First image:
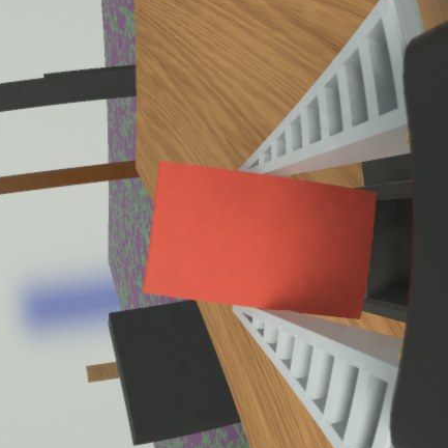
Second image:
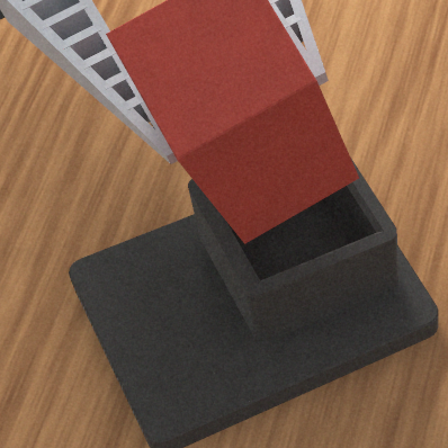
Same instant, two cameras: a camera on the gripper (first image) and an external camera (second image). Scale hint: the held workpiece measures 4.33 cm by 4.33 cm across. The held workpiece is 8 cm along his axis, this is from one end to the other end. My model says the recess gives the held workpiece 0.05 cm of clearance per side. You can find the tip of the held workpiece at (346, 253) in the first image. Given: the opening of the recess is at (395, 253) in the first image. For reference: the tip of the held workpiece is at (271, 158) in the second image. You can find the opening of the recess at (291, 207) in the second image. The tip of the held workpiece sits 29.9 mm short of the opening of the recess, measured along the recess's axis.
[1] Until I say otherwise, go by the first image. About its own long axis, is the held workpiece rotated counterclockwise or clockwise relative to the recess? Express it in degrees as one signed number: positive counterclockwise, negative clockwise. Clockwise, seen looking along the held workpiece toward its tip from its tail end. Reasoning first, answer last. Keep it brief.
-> Across its tip, its midline runs from (337, 308) to (351, 198)
Matched to the recess, that would run from (337, 307) to (351, 198)
So it's rolled about 1° counterclockwise
Answer: 1

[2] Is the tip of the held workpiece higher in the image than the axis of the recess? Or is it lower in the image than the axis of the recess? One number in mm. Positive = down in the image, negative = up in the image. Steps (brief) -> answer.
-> Tip at (346, 253), recess at (395, 253)
Gap along the axis ≈ 29.9 mm
Pushed straight in, it lands at (394, 241)
Its miss has a component of 11.4 px up in the image
Scale that way ≈ 2.41 px/mm
Offset = 11.4 / 2.41 = 4.7 mm
Answer: -4.7

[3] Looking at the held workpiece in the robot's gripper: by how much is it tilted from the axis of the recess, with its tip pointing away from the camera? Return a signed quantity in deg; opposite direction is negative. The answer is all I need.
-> -12

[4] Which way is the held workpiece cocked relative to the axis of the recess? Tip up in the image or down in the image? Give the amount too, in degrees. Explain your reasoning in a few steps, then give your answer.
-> Tip at (346, 253)
50 mm back along its center line: (229, 237)
If it were straight, that would be at (239, 275)
The difference has a component of 40.9 px up in the image
At about 2.79 px/mm, that's 40.9 / 2.79 = 14.7 mm
Its tail end leans asin(14.7 / 50) = 17° that way, so its tip points down in the image
Answer: Down, 17°
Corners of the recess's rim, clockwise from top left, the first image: (359, 201), (428, 196), (431, 313), (364, 298)
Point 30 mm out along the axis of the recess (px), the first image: (346, 265)
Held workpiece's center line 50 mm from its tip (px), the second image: (236, 99)
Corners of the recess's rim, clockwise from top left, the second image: (208, 186), (321, 143), (376, 229), (259, 277)
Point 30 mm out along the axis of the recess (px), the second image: (284, 152)
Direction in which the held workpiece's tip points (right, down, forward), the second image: [0.05, 0.22, 0.97]
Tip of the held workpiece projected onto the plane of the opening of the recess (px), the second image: (279, 213)

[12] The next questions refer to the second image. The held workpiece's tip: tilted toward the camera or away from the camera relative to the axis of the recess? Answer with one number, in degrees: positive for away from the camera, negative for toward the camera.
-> 19
